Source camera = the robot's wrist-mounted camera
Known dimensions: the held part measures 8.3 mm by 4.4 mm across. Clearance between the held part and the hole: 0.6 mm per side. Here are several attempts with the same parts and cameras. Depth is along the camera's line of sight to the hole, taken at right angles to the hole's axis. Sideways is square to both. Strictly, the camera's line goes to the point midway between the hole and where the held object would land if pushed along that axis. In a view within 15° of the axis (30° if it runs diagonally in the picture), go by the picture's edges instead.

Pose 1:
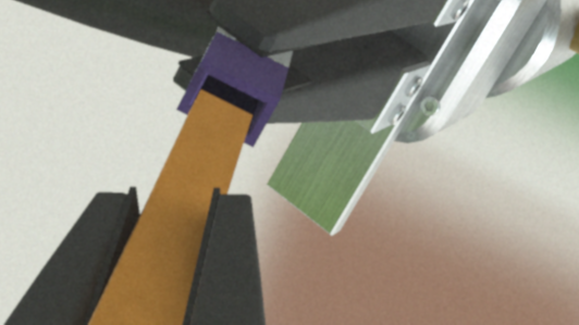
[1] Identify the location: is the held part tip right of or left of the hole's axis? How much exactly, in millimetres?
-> left, 0.5 mm
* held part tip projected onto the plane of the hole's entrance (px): [224, 104]

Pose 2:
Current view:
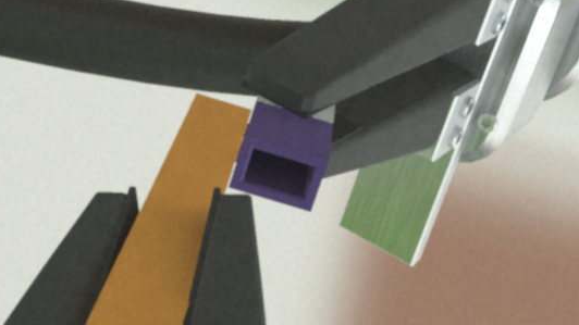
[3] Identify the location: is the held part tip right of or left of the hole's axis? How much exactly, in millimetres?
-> left, 10.7 mm
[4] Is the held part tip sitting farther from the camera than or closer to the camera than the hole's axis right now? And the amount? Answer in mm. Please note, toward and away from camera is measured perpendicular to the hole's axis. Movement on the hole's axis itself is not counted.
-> closer, 6.9 mm
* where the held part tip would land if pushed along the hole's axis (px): [220, 113]

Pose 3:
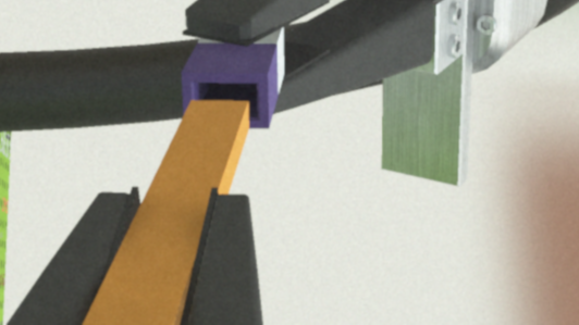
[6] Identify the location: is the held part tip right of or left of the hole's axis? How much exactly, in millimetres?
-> 0.0 mm
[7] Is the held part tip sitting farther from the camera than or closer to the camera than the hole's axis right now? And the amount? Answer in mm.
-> 0.0 mm
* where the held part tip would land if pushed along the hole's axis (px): [225, 100]

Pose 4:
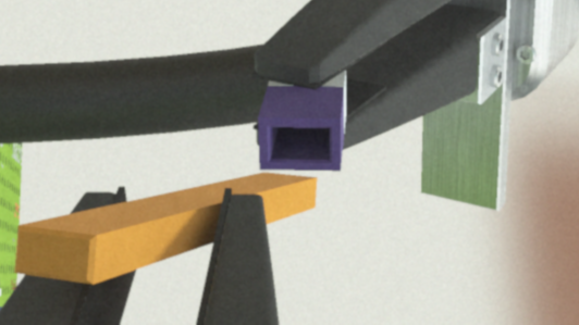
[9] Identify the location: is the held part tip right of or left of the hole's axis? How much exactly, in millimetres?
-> left, 0.1 mm
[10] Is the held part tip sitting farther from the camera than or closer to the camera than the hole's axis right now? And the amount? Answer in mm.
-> farther, 1.6 mm
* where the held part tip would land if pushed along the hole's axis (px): [297, 153]

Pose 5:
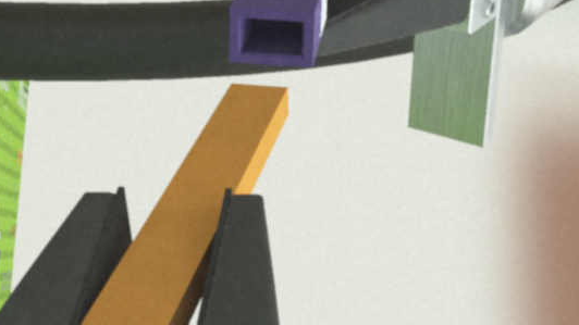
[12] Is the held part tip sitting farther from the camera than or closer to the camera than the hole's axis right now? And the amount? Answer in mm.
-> farther, 5.1 mm
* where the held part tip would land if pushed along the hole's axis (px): [271, 70]
